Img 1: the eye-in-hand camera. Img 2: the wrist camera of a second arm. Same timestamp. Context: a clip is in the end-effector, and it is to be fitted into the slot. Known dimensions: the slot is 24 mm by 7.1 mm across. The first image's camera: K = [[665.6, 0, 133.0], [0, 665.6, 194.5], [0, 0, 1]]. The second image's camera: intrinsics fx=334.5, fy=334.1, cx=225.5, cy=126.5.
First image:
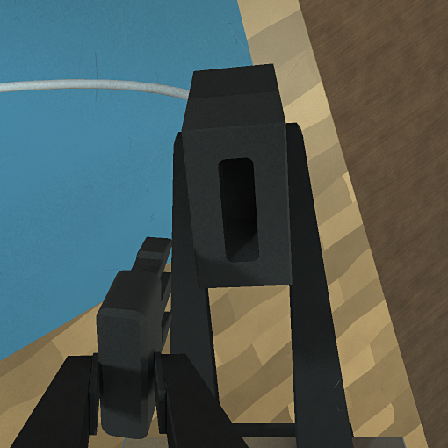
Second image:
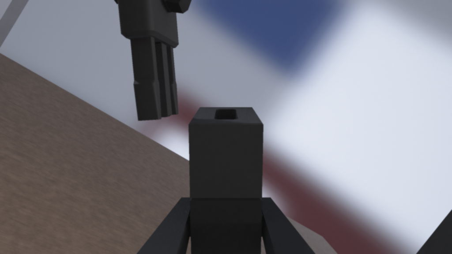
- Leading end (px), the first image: [158, 279]
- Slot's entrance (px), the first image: [239, 211]
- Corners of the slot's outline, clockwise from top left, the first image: [217, 159], [253, 157], [259, 261], [226, 262]
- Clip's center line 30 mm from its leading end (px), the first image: [129, 359]
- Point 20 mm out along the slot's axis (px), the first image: [239, 261]
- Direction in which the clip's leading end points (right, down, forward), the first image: [0.21, -0.36, 0.91]
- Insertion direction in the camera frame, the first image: [0.13, -0.43, 0.89]
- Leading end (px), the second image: [160, 117]
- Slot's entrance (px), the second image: [225, 113]
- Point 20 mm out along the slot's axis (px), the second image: [225, 50]
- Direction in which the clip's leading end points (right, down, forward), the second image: [0.07, 0.99, 0.10]
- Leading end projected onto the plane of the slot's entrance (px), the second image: [160, 121]
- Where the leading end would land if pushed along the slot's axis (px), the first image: [159, 276]

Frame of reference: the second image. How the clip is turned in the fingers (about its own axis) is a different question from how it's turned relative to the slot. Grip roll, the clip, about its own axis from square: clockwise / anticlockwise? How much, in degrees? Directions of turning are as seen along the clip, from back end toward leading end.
Anticlockwise, 0.7°

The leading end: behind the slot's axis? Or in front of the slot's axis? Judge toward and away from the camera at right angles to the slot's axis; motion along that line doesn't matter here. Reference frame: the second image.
In front

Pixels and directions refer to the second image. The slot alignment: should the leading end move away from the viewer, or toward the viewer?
Away

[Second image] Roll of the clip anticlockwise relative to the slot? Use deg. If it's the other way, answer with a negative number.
-5.7

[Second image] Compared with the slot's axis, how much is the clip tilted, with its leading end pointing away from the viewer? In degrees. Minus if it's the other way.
-4.7

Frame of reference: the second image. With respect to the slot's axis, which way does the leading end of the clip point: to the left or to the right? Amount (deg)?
Right, 3.6°

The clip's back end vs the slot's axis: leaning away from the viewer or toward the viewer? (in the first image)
Toward
